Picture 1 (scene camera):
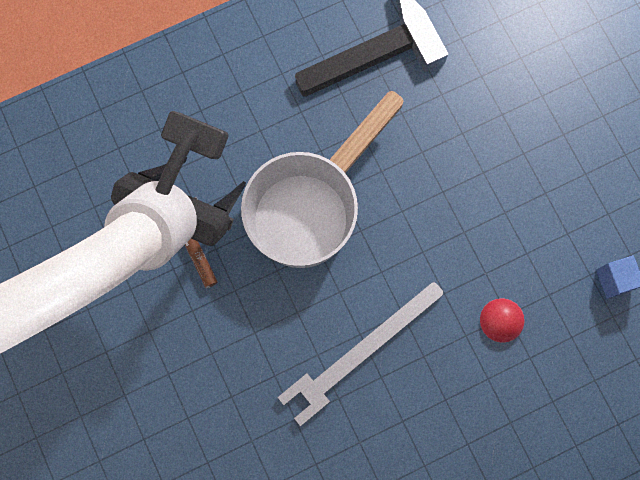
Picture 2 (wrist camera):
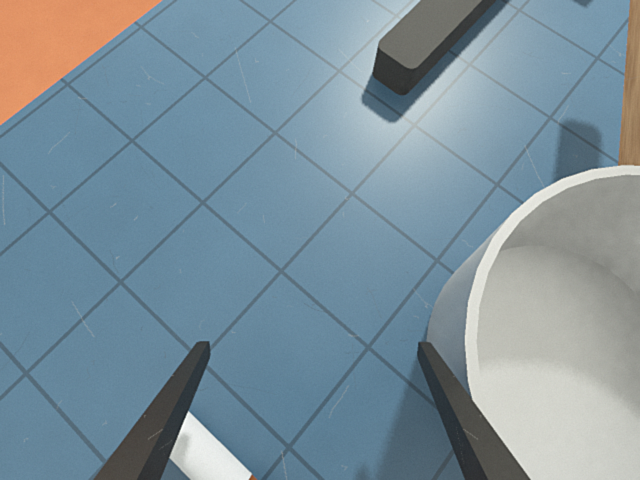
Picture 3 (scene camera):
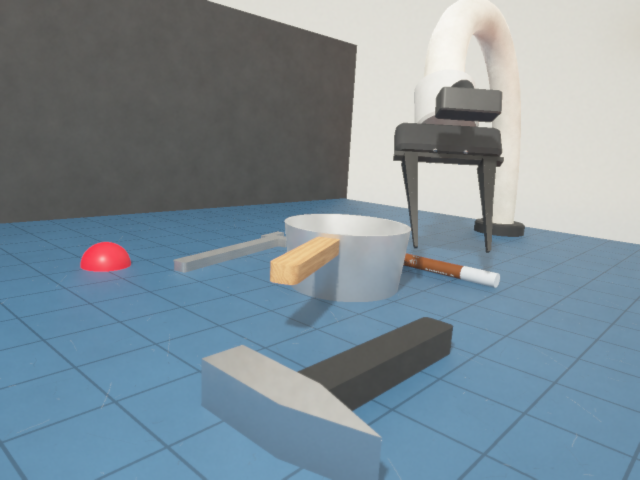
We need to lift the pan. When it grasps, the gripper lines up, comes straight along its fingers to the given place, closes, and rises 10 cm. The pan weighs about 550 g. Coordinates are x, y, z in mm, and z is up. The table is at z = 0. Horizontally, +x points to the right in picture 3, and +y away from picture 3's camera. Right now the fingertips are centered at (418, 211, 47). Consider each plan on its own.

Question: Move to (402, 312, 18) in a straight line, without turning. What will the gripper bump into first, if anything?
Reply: Nothing

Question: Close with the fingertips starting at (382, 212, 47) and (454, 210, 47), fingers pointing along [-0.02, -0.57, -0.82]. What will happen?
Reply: The fingers miss it, and close on air.
